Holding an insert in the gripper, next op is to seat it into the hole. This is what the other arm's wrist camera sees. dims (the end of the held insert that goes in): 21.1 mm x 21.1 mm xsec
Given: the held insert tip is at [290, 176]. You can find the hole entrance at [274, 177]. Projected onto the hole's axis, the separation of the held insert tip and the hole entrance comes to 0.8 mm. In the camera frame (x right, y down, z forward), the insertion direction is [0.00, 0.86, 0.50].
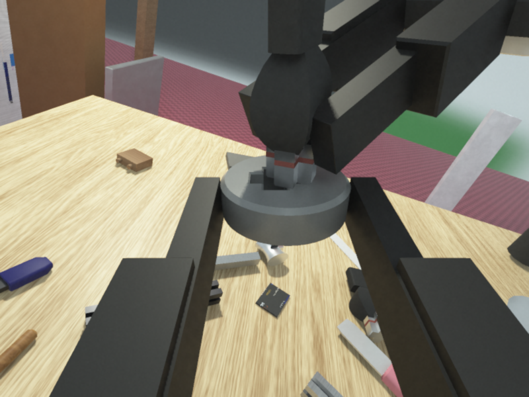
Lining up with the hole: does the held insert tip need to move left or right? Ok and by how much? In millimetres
7.4 mm left

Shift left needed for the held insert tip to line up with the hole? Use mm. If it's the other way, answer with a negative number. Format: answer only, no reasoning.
7.4

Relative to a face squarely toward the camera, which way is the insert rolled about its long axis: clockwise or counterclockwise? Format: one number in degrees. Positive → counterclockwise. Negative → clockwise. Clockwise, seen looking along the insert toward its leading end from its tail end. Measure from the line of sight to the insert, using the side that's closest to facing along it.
-16

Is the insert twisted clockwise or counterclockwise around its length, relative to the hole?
Clockwise

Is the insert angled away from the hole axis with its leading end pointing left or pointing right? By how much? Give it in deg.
0 degrees

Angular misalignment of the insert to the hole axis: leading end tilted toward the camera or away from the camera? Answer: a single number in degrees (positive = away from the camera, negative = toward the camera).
4

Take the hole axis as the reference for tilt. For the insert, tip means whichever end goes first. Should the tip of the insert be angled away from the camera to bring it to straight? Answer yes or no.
no

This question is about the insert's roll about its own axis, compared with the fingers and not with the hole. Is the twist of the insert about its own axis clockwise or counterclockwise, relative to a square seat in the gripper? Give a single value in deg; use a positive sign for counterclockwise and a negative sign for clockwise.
27

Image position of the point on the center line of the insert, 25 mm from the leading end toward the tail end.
[293, 124]

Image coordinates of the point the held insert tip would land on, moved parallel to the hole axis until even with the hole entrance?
[290, 178]

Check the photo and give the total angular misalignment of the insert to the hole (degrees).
4
